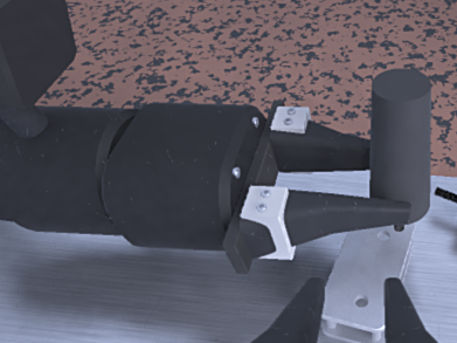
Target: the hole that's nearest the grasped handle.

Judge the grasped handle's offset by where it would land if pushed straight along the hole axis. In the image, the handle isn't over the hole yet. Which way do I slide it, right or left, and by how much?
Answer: Left, 8.4 mm
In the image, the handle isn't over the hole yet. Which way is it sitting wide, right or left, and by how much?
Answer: Right, 8.4 mm
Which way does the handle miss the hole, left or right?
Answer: right
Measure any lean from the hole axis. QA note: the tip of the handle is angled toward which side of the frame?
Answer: Right
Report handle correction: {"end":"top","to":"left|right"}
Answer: {"end":"top","to":"right"}
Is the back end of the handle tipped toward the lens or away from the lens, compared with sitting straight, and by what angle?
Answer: Away from the lens, 2.7°
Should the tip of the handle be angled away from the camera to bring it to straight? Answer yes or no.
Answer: yes
